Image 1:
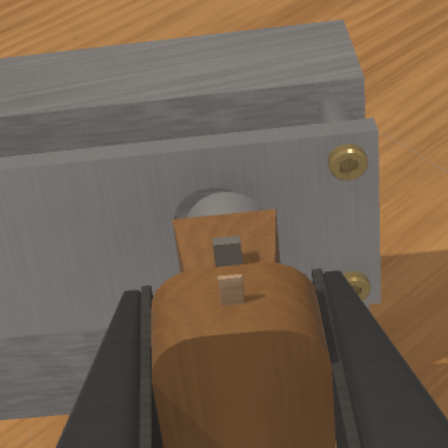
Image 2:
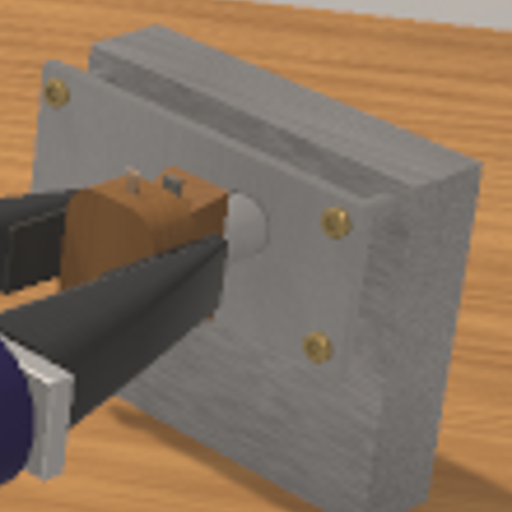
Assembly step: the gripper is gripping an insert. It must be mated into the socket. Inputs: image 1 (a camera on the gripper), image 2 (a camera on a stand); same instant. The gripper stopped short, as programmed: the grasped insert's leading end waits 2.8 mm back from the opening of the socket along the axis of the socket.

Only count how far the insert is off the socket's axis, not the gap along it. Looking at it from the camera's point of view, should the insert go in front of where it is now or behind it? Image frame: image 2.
behind

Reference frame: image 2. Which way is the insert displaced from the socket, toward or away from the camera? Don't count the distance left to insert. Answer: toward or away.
toward
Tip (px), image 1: (225,221)
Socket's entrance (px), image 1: (213,219)
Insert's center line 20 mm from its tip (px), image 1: (234,304)
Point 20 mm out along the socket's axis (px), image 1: (221,299)
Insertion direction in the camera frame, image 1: [0.00, -0.50, 0.86]
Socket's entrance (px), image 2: (244,224)
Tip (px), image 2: (243,224)
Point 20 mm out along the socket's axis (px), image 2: (180,247)
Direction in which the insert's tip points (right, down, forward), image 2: [0.80, -0.22, 0.56]
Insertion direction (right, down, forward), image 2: [0.80, -0.23, 0.56]
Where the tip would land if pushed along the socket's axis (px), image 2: (252,221)
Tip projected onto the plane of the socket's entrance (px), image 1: (224,211)

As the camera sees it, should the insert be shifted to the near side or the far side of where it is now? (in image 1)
the far side

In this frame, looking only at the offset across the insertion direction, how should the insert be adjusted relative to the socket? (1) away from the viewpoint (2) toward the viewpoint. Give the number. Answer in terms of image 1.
1
